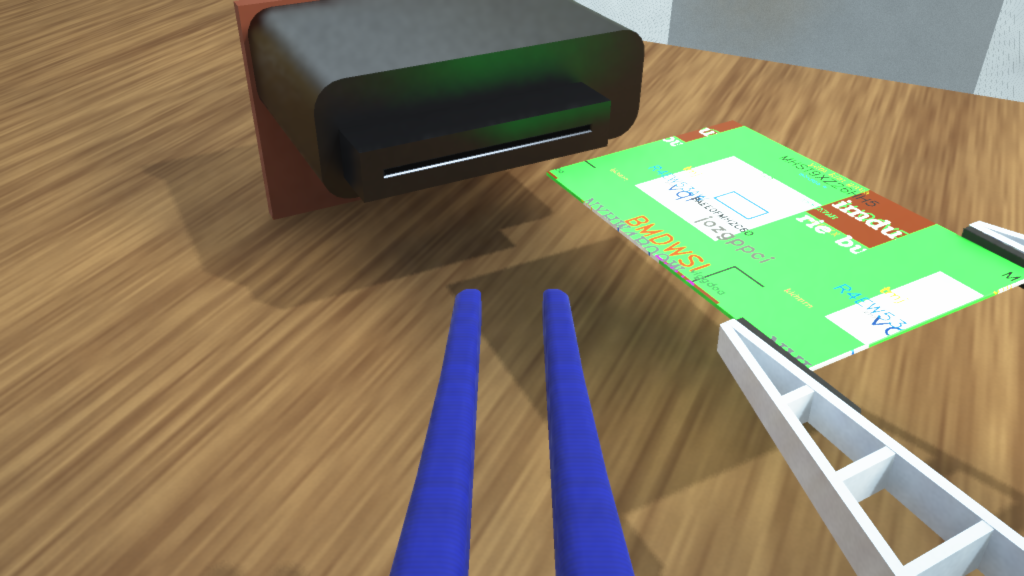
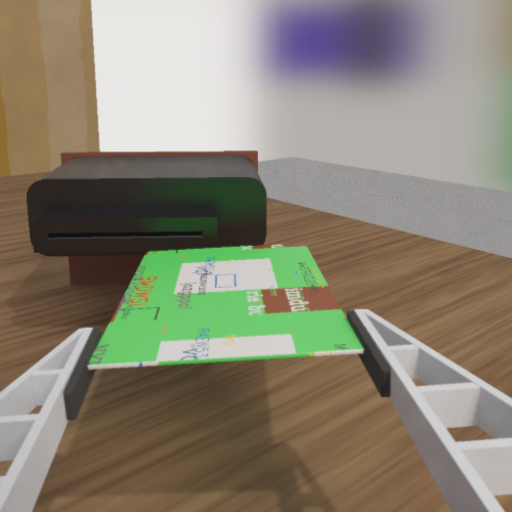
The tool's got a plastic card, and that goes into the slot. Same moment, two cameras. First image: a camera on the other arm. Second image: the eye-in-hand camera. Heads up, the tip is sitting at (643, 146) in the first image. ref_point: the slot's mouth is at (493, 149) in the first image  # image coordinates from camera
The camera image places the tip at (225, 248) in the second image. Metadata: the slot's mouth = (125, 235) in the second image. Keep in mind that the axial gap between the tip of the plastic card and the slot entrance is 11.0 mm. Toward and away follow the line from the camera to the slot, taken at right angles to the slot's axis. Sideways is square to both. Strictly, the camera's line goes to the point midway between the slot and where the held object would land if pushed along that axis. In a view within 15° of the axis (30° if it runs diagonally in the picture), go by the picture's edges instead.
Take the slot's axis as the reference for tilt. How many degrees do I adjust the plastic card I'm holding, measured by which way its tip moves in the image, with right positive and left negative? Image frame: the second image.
-2.1°
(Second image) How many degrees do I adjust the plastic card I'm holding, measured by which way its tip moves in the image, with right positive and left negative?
-2.1°
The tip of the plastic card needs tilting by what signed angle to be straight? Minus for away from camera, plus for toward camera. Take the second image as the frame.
+2.4°
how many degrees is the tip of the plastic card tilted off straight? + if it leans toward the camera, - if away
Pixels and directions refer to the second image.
-2.4°
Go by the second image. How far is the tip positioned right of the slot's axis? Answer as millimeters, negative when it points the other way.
+35
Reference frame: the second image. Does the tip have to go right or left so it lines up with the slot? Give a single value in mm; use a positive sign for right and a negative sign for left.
-35
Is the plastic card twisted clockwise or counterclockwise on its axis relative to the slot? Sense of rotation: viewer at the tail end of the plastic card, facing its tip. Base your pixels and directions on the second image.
Counterclockwise
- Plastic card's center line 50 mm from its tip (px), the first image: (782, 232)
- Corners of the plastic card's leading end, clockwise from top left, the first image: (551, 170), (727, 121), (727, 124), (551, 173)
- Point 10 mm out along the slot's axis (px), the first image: (513, 166)
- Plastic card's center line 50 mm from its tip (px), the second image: (225, 297)
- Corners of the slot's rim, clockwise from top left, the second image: (49, 233), (199, 231), (199, 236), (50, 238)
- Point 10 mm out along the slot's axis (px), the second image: (121, 243)
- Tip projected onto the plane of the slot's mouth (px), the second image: (224, 239)
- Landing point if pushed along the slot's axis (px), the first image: (618, 129)
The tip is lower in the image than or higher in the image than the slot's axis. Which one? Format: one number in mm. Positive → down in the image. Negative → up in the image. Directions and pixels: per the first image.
-22
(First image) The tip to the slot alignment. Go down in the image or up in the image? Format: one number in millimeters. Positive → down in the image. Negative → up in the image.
+22
